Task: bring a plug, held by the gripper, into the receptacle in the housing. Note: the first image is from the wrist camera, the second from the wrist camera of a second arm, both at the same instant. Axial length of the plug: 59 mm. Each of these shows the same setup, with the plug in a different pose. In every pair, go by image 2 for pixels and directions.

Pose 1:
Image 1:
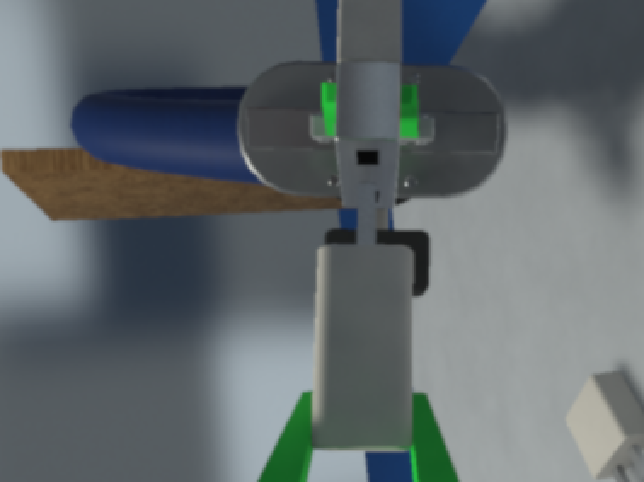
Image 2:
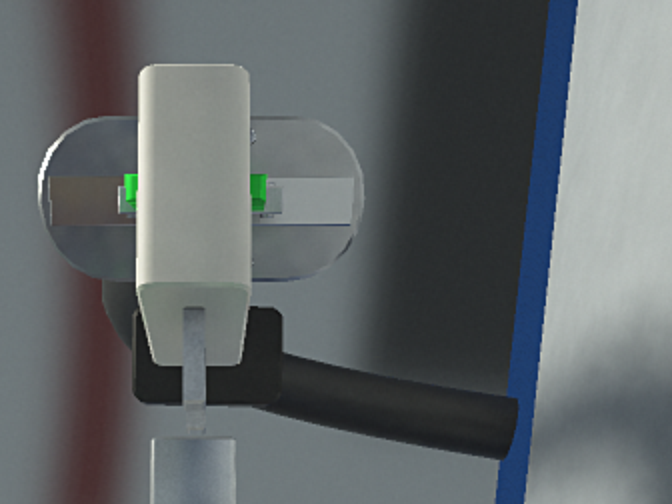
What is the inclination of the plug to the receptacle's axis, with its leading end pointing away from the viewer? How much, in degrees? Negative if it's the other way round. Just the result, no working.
0

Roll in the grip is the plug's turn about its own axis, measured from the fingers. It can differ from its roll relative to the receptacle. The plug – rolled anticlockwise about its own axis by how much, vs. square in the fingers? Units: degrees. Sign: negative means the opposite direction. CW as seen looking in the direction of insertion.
0

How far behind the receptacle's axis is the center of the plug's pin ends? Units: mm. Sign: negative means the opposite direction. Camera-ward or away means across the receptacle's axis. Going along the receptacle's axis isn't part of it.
0
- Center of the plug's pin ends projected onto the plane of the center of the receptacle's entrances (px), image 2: (195, 456)

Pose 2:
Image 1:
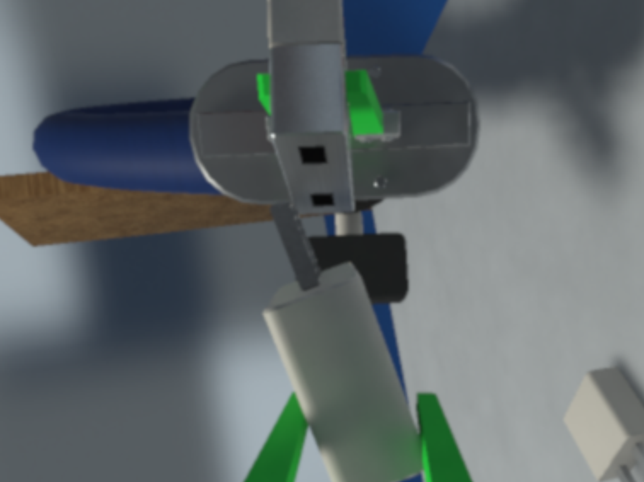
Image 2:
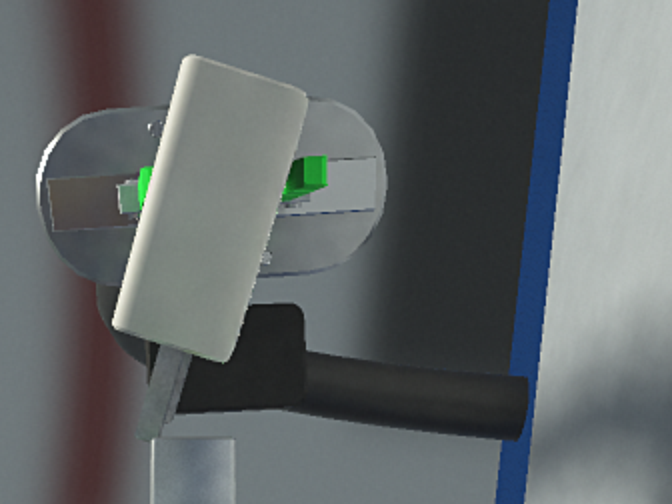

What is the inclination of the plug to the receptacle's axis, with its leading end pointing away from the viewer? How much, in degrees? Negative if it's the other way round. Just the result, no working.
23

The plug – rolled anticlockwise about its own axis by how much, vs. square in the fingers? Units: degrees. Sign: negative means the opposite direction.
-5

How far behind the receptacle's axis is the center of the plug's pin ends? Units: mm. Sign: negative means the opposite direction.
0
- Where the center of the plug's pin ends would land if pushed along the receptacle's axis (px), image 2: (154, 457)

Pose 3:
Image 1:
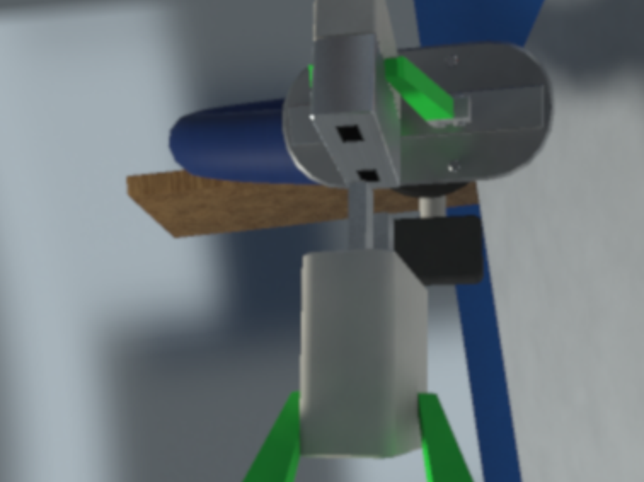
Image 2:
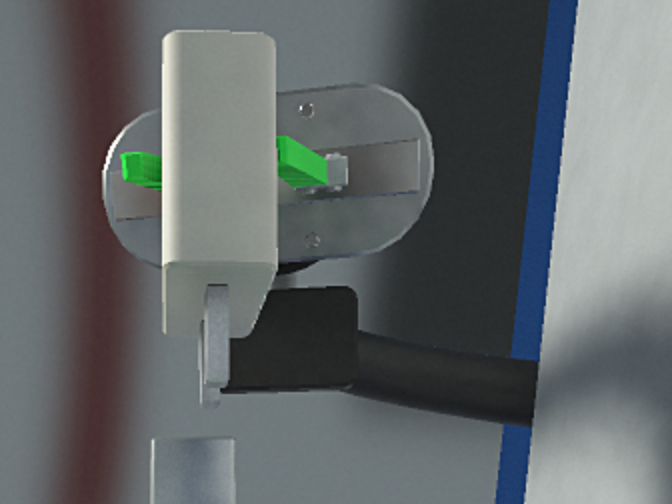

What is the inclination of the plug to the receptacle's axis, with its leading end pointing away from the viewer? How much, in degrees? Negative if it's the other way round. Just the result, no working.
4

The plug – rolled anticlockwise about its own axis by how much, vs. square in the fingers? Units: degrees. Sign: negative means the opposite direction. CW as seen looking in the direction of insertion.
14

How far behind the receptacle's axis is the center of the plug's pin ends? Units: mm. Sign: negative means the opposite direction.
0
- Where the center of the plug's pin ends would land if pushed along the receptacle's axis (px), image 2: (213, 456)

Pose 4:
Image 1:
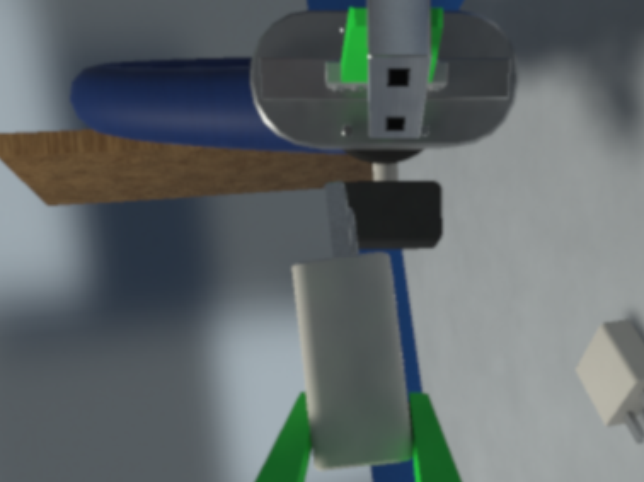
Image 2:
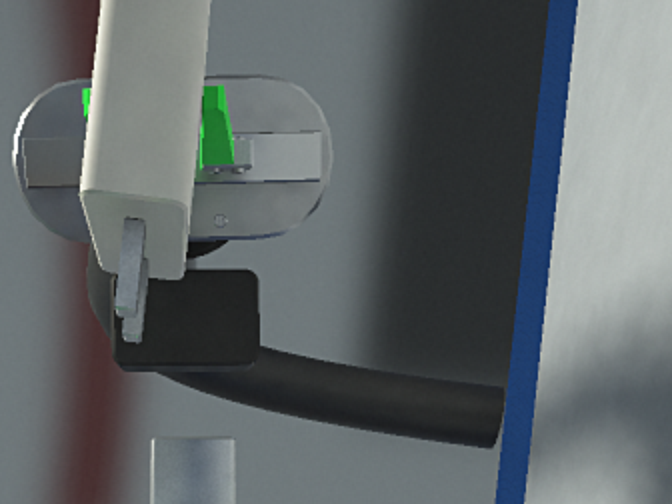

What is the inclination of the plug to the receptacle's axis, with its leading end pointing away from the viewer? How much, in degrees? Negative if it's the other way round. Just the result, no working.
6

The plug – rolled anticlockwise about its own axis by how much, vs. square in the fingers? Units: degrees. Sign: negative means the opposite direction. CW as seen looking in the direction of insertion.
3

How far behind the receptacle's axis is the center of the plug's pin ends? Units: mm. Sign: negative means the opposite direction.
7
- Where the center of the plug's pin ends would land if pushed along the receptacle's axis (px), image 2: (126, 462)

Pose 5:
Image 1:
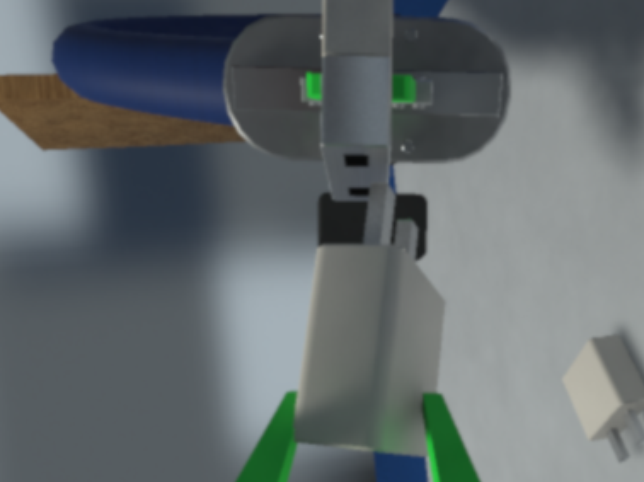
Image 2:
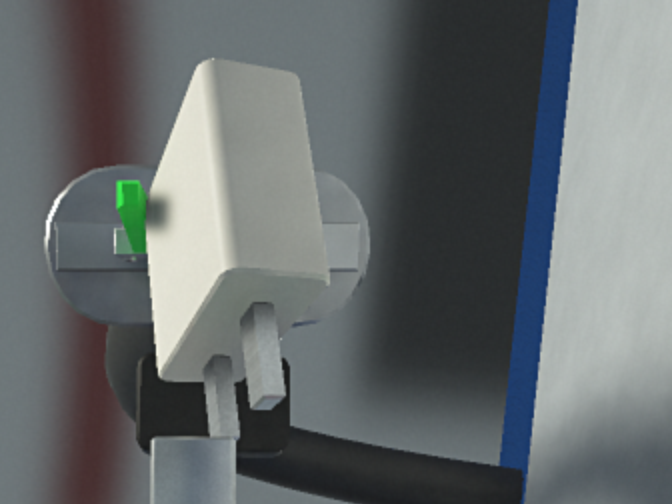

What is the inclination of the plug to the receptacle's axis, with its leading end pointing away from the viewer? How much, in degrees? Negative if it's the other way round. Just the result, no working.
-6

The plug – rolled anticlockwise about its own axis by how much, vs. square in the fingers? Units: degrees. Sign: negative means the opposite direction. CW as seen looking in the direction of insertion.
18

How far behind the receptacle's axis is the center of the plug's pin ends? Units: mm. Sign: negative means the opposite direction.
-8
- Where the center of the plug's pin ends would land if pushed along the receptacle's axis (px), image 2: (245, 449)

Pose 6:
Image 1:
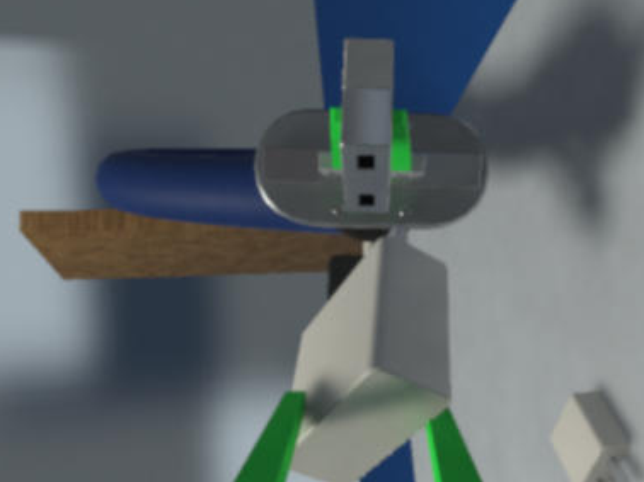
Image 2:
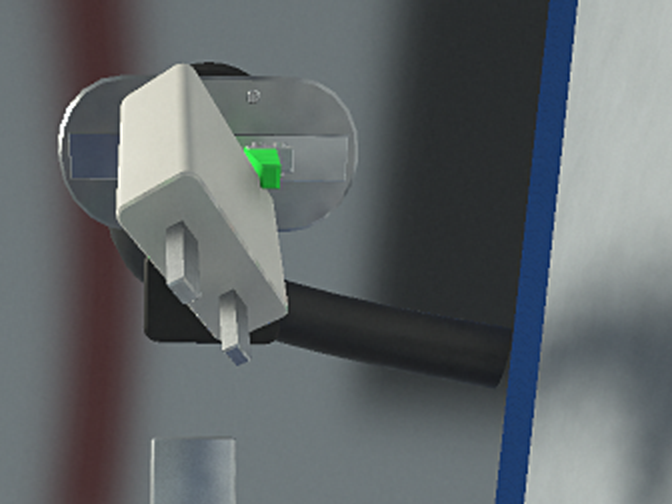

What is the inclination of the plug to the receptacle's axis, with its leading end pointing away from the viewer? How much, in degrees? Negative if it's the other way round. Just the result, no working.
-25

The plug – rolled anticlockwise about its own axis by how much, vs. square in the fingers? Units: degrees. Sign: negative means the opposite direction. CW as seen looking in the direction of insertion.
-31

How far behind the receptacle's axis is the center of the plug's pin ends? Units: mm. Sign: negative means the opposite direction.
6
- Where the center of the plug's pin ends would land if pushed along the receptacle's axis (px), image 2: (212, 462)
